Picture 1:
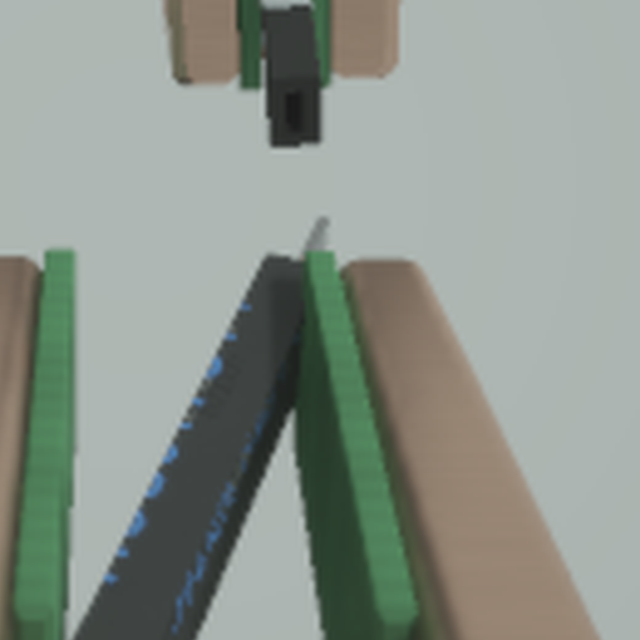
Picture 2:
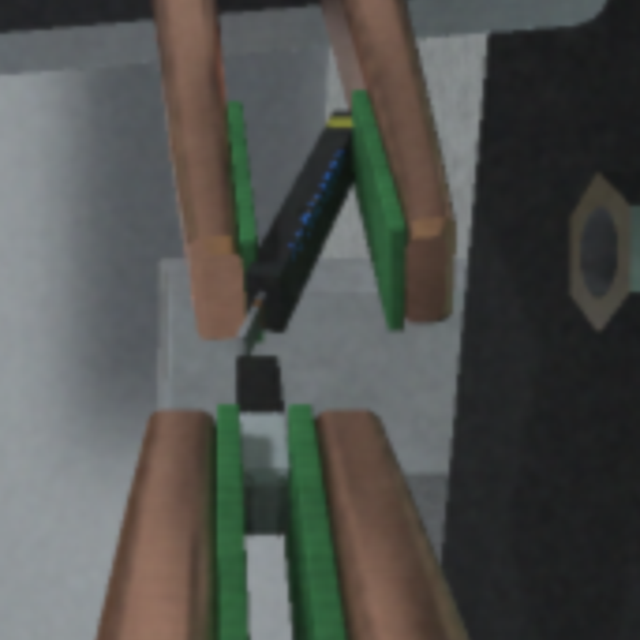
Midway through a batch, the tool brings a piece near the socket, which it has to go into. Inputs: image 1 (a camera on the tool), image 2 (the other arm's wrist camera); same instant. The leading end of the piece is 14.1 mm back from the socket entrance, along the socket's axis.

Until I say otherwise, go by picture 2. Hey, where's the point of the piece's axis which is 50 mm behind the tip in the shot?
x=333, y=167
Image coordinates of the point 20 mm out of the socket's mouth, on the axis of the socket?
x=251, y=311
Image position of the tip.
x=241, y=349
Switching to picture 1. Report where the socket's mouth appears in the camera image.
x=294, y=112
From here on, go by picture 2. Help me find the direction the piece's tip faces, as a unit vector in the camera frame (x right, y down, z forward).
[-0.30, 0.55, -0.78]
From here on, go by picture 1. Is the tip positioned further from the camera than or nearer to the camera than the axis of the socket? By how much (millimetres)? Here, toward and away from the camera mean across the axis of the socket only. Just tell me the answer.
further, 2.6 mm
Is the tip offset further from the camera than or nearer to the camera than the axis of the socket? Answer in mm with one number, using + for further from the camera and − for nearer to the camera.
2.6
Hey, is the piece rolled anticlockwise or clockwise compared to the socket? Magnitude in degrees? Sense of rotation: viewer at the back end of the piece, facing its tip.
Can't tell exactly from this view: somewhere between 25 degrees clockwise and 4 degrees anticlockwise. A closer look or another angle would help.
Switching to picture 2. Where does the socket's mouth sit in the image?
x=256, y=386
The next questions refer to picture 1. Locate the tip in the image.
x=322, y=236
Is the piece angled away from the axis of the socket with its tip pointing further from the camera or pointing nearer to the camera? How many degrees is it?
further, 11 degrees
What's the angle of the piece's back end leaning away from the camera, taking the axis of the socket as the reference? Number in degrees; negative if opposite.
-11
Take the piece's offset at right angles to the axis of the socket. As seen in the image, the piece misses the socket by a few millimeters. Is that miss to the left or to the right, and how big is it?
To the right, 1.2 mm
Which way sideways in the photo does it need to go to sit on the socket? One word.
left
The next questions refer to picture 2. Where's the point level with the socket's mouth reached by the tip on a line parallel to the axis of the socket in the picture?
x=244, y=406
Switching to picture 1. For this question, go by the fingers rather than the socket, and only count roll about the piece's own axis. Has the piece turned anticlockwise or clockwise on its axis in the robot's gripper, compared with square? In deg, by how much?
Can't tell exactly from this view: somewhere between 25 degrees clockwise and 4 degrees anticlockwise. I'd look again from closer, or from another side.
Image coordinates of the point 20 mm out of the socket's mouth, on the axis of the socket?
x=310, y=260
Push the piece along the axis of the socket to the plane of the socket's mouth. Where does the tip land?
x=310, y=133
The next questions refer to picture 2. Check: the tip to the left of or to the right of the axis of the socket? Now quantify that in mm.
left, 1.5 mm
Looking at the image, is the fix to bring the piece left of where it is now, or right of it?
The fix is to bring it right.
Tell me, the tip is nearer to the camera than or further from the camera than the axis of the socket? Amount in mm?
further, 2.4 mm
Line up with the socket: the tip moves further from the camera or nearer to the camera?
nearer
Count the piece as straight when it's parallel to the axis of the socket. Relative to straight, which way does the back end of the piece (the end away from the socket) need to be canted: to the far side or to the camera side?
Far side
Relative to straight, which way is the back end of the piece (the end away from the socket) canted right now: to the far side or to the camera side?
Camera side
